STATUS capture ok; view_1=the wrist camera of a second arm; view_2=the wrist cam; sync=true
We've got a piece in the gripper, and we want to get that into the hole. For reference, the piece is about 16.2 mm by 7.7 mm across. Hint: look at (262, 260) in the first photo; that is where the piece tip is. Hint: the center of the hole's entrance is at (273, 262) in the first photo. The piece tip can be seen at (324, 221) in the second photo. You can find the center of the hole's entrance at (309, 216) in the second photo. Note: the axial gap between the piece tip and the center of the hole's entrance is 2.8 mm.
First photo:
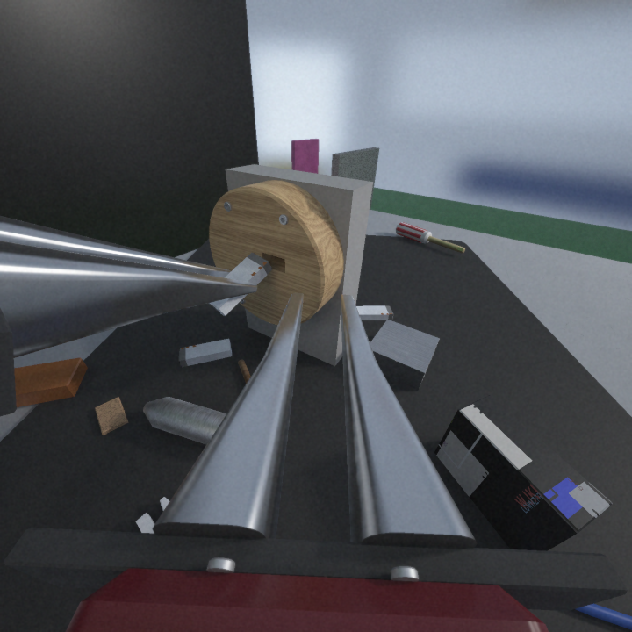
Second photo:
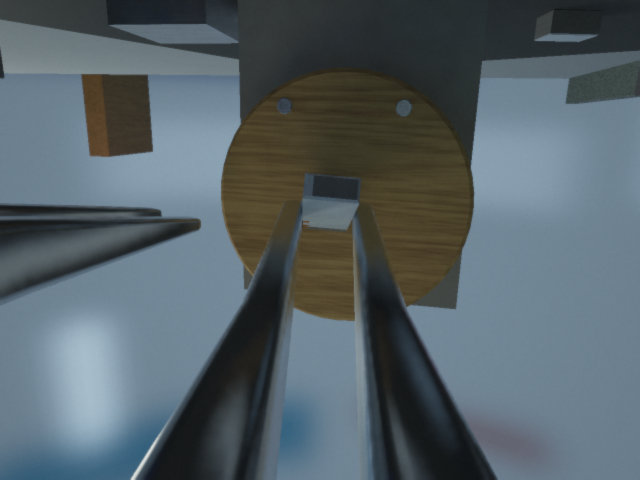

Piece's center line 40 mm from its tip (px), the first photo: (217, 303)
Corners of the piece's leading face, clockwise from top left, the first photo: (253, 252), (268, 261), (272, 267), (257, 259)
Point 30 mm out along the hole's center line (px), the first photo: (241, 281)
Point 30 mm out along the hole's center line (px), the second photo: (289, 234)
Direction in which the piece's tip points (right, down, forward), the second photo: [-0.04, 0.19, 0.98]
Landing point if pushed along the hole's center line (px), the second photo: (326, 219)
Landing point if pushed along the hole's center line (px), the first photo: (265, 258)
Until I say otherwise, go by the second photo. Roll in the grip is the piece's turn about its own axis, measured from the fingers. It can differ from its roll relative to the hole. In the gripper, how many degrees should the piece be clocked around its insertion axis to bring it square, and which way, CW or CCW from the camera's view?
3° CCW
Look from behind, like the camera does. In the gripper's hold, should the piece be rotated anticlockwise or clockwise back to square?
It should be rotated anticlockwise by 3 degrees.
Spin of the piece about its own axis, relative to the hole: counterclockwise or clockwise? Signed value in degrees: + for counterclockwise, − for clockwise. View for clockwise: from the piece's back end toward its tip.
-2
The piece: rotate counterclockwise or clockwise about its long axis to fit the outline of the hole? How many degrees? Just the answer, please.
Counterclockwise, 2°
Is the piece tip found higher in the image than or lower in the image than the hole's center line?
Lower
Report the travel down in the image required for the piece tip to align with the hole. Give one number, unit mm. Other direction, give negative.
-1.1
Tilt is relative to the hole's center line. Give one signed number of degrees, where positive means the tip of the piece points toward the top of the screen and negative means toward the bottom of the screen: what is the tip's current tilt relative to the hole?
-25
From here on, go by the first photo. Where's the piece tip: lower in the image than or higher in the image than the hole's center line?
Higher
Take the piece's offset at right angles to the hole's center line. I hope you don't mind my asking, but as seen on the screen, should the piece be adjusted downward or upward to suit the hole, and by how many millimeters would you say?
Downward, 4.6 mm
